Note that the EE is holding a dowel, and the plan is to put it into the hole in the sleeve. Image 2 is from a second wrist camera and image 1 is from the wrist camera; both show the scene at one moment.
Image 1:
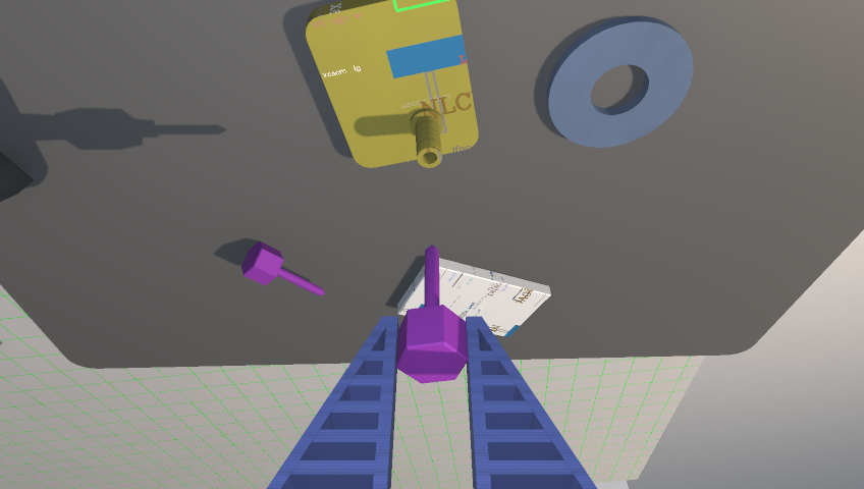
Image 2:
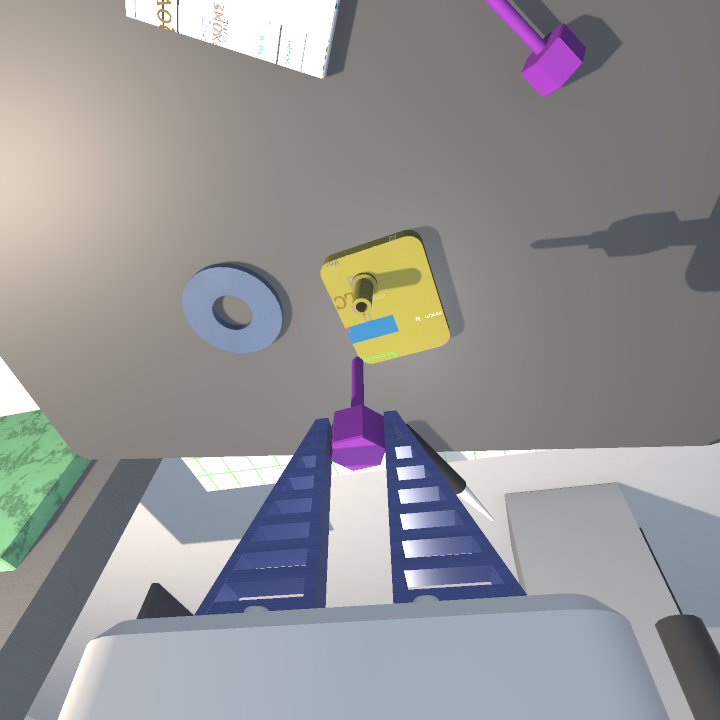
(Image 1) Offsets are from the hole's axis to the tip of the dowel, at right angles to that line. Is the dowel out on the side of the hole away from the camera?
Yes
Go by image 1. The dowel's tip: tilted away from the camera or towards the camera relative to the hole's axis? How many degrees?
5.9° away
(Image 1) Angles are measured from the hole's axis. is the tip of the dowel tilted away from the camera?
yes
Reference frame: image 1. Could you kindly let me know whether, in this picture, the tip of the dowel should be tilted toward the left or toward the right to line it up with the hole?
The tip should be tilted toward the left.
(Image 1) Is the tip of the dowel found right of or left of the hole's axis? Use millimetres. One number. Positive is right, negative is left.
-1.5
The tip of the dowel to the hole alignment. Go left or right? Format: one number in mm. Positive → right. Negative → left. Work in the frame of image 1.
1.5
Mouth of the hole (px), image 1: [429, 158]
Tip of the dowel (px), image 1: [431, 246]
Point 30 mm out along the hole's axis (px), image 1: [434, 215]
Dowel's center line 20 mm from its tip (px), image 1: [431, 292]
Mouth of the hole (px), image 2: [361, 307]
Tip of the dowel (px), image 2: [357, 357]
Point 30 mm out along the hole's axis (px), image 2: [357, 344]
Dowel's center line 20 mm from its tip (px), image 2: [357, 395]
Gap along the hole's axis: 41.6 mm
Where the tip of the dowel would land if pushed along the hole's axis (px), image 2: [363, 302]
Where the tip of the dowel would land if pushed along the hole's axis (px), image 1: [425, 162]
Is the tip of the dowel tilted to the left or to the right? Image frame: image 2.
The tip is tilted to the left.
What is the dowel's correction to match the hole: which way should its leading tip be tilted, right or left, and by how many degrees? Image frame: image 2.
Right, 4.4 degrees
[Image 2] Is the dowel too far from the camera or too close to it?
Too close to the camera, by 2.4 mm.
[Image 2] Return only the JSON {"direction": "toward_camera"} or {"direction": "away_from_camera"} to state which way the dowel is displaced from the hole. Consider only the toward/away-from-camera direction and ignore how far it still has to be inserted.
{"direction": "toward_camera"}
